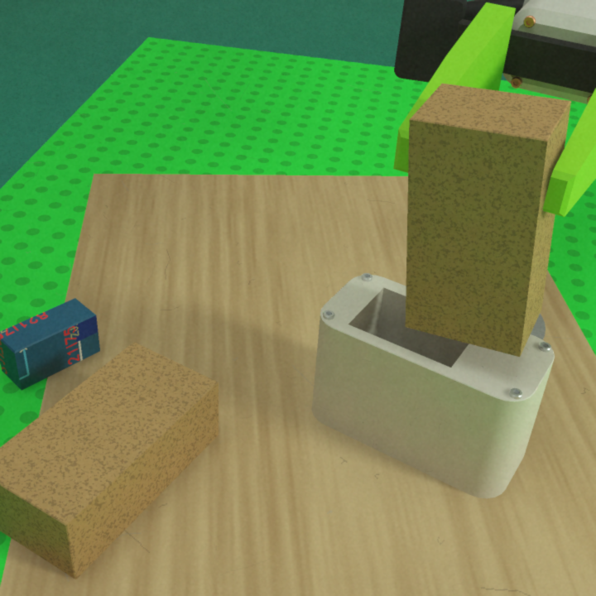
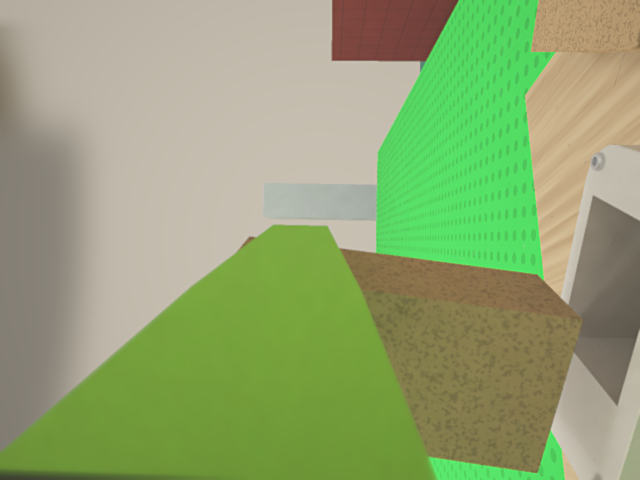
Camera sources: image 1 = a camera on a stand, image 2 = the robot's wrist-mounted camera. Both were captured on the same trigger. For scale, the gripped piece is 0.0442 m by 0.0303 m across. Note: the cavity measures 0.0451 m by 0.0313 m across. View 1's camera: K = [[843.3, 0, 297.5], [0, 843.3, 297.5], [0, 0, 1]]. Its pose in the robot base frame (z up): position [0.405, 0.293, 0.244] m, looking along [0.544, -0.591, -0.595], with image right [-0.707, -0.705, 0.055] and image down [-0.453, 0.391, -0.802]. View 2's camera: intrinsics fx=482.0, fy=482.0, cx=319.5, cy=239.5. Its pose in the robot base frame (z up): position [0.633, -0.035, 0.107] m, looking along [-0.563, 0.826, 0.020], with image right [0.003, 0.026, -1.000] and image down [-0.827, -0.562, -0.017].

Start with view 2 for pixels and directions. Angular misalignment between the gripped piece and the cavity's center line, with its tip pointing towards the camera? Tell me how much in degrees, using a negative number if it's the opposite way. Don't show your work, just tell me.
0

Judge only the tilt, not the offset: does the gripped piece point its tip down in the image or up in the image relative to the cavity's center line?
Down

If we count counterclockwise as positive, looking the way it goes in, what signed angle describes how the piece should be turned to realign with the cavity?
-5°

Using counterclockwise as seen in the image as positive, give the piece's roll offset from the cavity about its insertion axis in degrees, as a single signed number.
5

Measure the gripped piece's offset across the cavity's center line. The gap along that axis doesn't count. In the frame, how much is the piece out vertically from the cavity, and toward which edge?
19 mm, toward the bottom edge

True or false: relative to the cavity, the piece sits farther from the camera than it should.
True
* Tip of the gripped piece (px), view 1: (473, 318)
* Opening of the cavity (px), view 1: (415, 325)
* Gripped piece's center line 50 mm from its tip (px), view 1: (482, 206)
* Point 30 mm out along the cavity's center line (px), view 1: (426, 264)
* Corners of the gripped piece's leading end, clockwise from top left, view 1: (432, 284), (541, 310), (519, 357), (405, 327)
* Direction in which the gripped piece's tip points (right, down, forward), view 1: [0.06, 0.80, 0.60]
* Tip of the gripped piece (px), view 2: (538, 367)
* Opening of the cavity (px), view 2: (604, 295)
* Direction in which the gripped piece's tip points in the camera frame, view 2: [0.99, 0.13, -0.05]
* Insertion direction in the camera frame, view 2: [1.00, 0.02, -0.02]
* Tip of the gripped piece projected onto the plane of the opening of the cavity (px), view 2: (587, 369)
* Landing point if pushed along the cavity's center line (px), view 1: (467, 345)

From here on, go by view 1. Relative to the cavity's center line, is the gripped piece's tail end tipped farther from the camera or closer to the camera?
Closer

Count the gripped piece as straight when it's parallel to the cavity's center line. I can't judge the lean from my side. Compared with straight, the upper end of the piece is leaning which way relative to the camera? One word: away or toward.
toward
